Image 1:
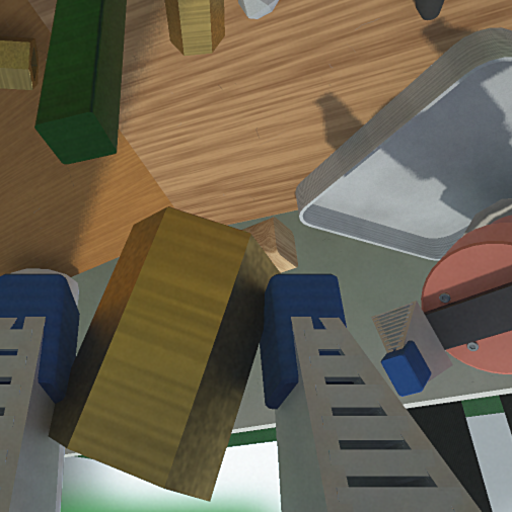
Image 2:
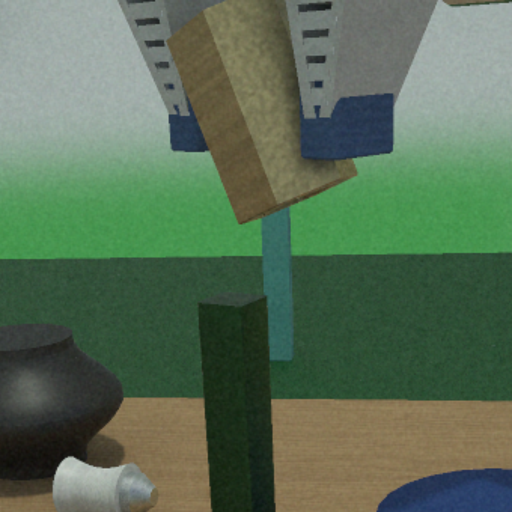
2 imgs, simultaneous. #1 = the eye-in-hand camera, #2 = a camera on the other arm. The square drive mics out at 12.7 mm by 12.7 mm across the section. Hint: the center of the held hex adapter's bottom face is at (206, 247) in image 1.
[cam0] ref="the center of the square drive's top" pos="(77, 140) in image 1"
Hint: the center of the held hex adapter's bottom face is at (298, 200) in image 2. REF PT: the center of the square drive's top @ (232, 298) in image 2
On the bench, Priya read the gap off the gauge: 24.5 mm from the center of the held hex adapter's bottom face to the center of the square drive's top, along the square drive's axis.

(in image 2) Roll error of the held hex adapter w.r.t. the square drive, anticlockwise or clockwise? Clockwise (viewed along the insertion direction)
clockwise
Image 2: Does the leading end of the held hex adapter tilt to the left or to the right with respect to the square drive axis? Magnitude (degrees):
20° right
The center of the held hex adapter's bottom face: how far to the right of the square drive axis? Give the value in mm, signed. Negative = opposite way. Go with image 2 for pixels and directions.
15.8
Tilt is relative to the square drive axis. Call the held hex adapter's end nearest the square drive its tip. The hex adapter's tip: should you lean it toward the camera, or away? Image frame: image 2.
away
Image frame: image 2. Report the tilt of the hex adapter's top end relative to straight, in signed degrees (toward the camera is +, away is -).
-10°
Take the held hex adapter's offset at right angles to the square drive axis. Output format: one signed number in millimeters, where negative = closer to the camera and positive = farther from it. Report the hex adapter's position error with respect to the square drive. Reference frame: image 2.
-19.6
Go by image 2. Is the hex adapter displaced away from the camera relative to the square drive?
No
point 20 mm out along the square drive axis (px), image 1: (67, 223)
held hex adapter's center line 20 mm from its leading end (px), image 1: (166, 352)
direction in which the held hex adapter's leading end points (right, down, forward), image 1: [0.35, -0.87, 0.34]
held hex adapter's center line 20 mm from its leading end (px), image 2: (263, 106)
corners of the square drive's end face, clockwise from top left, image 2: (195, 302), (224, 291), (268, 295), (241, 306)
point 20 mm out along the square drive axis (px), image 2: (227, 212)
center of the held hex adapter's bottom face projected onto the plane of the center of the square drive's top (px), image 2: (301, 314)
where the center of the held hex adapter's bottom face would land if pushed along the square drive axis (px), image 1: (201, 143)
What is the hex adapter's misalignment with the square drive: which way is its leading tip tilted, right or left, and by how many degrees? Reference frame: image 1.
Right, 20 degrees
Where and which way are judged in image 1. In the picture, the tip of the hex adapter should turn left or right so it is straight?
left
